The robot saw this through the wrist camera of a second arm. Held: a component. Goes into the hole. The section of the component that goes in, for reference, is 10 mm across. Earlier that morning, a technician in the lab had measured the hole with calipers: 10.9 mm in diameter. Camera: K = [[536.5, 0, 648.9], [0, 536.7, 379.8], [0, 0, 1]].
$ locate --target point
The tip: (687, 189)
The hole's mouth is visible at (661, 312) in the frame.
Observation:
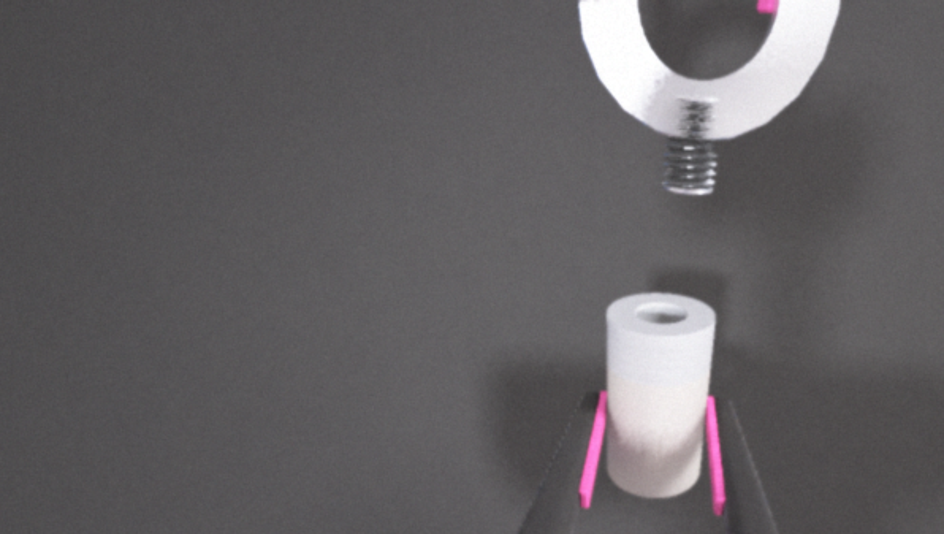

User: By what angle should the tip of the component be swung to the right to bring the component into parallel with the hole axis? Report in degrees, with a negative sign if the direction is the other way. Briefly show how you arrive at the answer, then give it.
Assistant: Tip at (687, 189)
20 mm back along its center line: (699, 67)
If it were straight, that would be at (695, 67)
The difference has a component of 4.5 px to the right
At about 5.86 px/mm, that's 4.5 / 5.86 = 0.8 mm
Its tail end leans asin(0.8 / 20) = 2° that way, so its tip points to the left
Answer: 2
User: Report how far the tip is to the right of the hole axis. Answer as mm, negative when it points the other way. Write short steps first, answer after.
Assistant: Tip at (687, 189), hole at (661, 312)
Gap along the axis ≈ 27.6 mm
Pushed straight in, it lands at (678, 323)
Its miss has a component of 17.5 px to the right
Scale that way ≈ 4.56 px/mm
Offset = 17.5 / 4.56 = 3.8 mm
Answer: 3.8
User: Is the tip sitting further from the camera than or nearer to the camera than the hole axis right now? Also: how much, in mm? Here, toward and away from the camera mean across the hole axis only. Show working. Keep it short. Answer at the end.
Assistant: Tip at (687, 189), hole at (661, 312)
Gap along the axis ≈ 27.6 mm
Pushed straight in, it lands at (678, 323)
Its miss has a component of 9.6 px nearer to the camera
Scale that way ≈ 1.81 px/mm
Offset = 9.6 / 1.81 = 5.3 mm
Answer: 5.3 mm nearer
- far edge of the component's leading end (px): (687, 185)
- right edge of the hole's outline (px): (685, 314)
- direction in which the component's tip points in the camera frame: [-0.07, 0.87, 0.49]
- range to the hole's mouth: 12.1 cm
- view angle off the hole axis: 67°
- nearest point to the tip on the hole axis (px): (667, 183)
